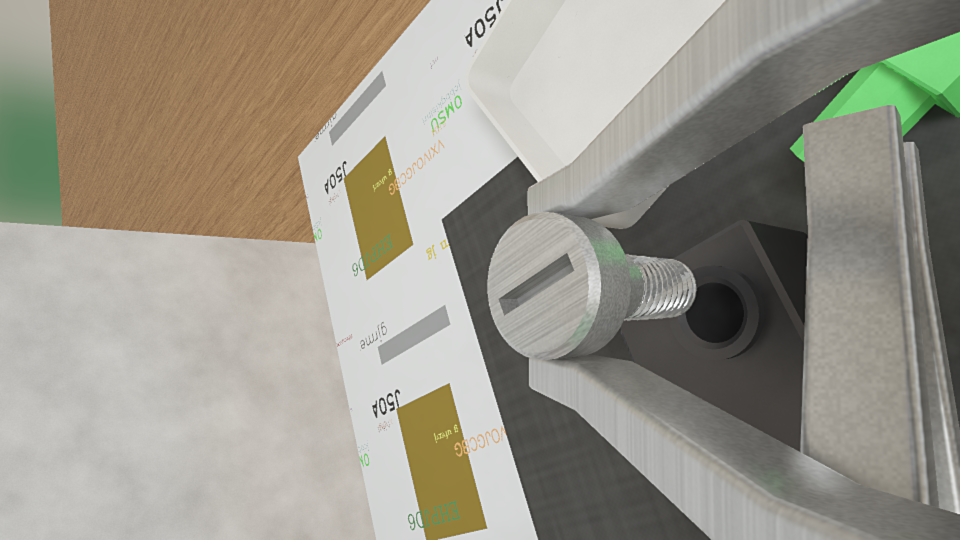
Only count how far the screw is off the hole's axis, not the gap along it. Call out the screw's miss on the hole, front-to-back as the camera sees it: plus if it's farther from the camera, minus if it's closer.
+7.4 mm
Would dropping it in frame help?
Yes
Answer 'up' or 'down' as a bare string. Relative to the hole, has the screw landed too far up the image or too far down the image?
up
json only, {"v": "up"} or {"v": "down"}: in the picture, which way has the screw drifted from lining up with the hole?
{"v": "up"}
